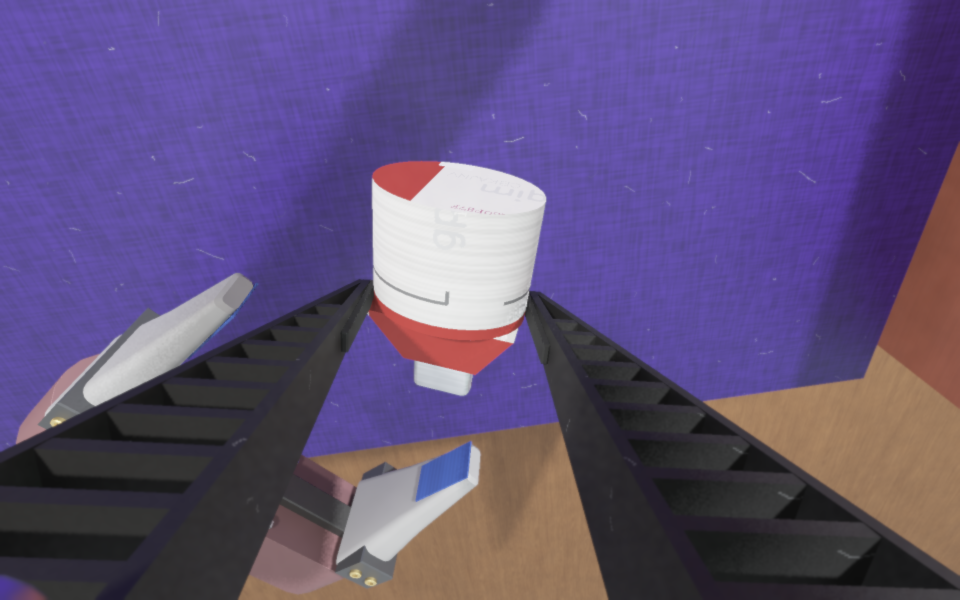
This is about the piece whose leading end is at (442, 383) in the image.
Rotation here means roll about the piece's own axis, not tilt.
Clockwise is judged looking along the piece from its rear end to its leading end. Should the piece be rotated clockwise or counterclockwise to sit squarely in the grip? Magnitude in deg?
counterclockwise, 14 deg

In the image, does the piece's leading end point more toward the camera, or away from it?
away
